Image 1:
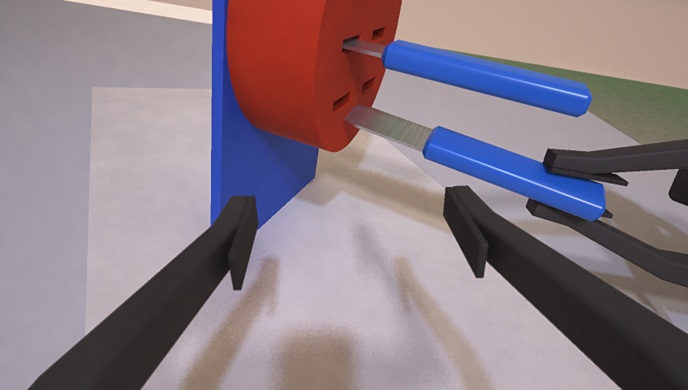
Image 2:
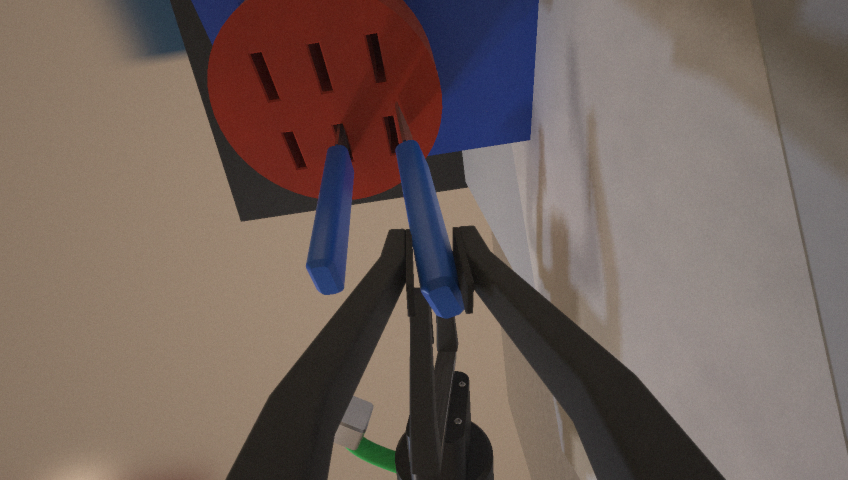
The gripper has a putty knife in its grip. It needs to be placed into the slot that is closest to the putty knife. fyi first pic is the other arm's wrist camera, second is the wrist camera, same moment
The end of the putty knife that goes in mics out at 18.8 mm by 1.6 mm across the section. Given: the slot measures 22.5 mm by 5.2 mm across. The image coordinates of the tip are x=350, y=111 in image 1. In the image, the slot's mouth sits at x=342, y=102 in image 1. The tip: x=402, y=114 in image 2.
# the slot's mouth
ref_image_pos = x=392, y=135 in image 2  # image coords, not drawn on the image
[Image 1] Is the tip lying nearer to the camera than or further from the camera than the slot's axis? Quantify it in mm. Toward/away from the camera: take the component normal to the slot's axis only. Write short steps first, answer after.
Image 1: tip at x=350, y=111, slot at x=342, y=102
Image 2: tip at x=402, y=114, slot at x=392, y=135
Let g be the gap along the axis, d the offset away from image 1's camera, and s the offset downward in image 1
s ≈ 3.1 mm
In image 1 it looks 4.9 mm out along the axis: 0.95 g + 0.3 d = 4.9
In image 2 it looks -10.6 mm out along the axis: 0.49 g - 0.86 d + 0.16 s = -10.6
Solving: g = 0.9 mm, d = 13.4 mm
So: 13.4 mm further
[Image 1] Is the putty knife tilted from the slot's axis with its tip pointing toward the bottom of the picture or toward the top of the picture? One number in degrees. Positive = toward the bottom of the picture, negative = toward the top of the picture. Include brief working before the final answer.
Tip at x=350, y=111
50 mm back along its center line: x=445, y=147
If it were straight, that would be at x=448, y=140
The difference has a component of 7.3 px toward the bottom of the picture
At about 2.16 px/mm, that's 7.3 / 2.16 = 3.4 mm
Its rear end leans asin(3.4 / 50) = 4° that way, so its tip points toward the top of the picture
So: -4
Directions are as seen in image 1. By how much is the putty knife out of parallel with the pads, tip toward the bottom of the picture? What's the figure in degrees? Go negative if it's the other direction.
-6
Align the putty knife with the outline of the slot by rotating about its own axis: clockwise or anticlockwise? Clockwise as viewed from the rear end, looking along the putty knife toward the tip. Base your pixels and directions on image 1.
Clockwise
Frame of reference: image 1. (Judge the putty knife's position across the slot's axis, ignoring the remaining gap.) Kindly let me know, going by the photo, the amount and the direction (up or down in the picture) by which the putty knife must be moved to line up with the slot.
Up, 3.1 mm
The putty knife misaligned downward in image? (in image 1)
Yes
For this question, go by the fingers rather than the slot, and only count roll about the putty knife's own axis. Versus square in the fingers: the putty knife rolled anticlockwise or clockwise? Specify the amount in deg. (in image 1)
20° anticlockwise
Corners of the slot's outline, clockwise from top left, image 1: x=334, y=103, x=351, y=92, x=349, y=102, x=332, y=114
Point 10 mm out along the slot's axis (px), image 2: x=392, y=145
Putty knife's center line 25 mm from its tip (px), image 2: x=407, y=139
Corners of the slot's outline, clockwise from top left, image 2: x=383, y=117, x=393, y=116, x=400, y=153, x=391, y=154
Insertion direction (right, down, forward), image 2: [-0.08, -0.68, 0.73]
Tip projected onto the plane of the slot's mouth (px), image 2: x=402, y=113
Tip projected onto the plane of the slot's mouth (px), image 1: x=348, y=111
